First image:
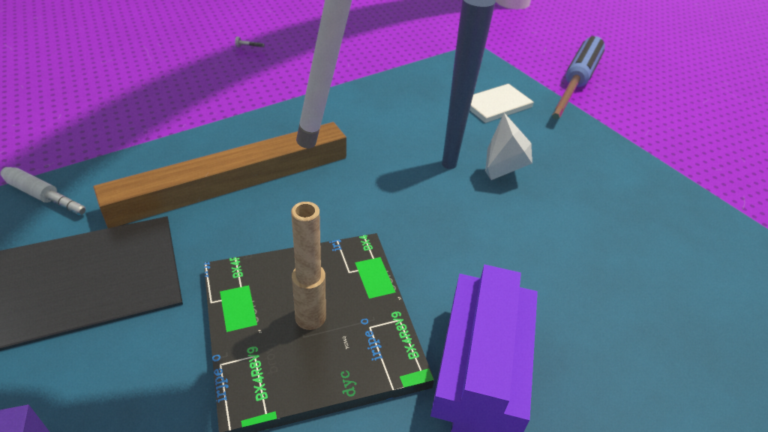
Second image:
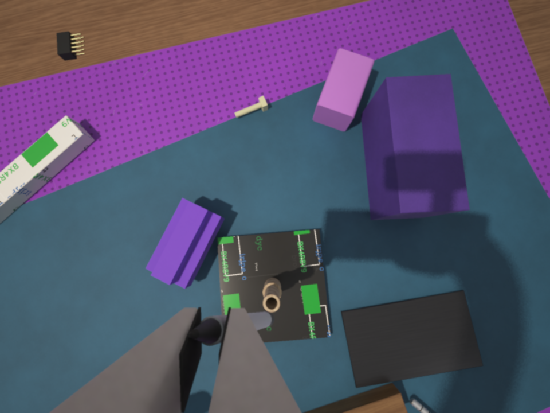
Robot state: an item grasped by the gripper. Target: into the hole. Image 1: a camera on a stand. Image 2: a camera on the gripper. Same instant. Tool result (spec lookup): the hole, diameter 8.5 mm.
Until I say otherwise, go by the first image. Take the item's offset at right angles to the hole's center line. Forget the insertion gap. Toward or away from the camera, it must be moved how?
Toward the camera

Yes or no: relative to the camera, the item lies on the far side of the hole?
Yes

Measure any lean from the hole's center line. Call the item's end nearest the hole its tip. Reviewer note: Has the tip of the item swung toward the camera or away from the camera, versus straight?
The tip has swung 11.5° away from the camera.

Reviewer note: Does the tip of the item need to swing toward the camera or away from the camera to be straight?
The tip needs to swing 11.5° toward the camera.

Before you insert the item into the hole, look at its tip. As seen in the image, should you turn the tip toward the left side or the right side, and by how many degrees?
The right side, 10.2 degrees

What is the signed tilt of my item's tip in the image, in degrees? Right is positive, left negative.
-10.2°

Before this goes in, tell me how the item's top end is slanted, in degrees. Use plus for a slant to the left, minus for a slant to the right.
-10.2°

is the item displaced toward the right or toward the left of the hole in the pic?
toward the right

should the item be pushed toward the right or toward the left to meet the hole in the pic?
toward the left

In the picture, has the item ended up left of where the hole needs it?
No
